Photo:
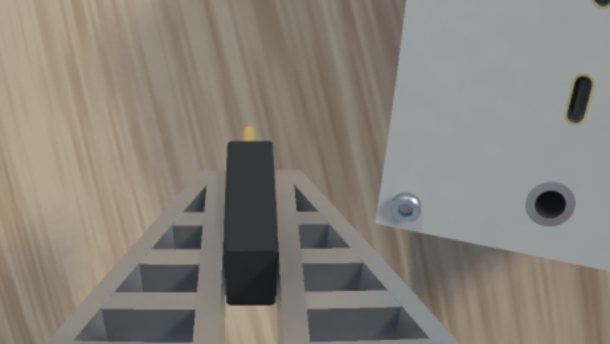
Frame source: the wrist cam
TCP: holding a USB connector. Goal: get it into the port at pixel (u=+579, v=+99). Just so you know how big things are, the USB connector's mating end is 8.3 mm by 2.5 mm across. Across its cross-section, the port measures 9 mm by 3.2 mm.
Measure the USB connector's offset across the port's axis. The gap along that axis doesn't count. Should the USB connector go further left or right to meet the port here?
right
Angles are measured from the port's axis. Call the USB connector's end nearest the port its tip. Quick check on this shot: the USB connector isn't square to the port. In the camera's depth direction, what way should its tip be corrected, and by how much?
Away from the camera, 3°
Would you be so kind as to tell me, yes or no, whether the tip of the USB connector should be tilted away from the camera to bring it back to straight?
Yes
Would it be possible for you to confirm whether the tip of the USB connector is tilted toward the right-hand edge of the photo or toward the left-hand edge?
It is tilted toward the left-hand edge.
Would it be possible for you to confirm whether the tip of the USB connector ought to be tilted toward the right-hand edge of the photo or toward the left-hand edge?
It ought to be tilted toward the right-hand edge.
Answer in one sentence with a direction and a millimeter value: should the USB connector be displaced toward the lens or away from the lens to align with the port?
It should be displaced 21 mm toward the lens.
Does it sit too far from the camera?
Yes.
